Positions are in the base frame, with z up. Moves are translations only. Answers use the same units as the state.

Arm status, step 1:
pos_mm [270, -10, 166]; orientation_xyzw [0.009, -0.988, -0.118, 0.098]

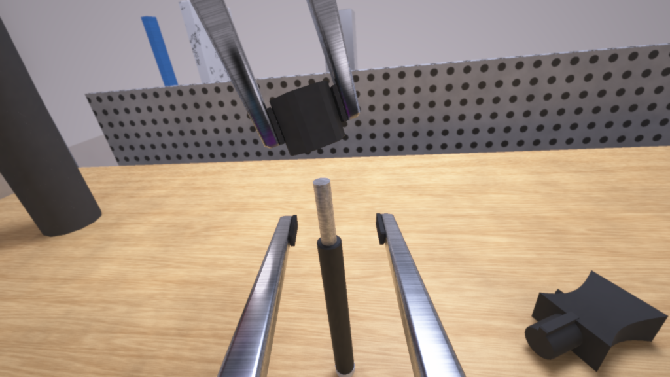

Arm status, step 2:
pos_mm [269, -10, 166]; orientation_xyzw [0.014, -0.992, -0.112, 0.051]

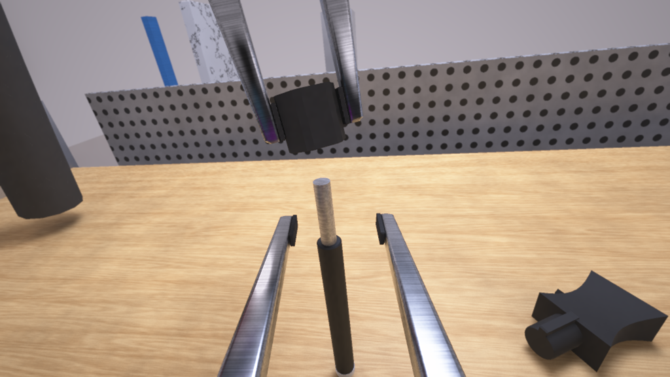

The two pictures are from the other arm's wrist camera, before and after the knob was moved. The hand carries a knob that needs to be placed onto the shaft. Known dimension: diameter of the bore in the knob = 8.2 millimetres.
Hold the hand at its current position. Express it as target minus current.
[0, 0, 0]
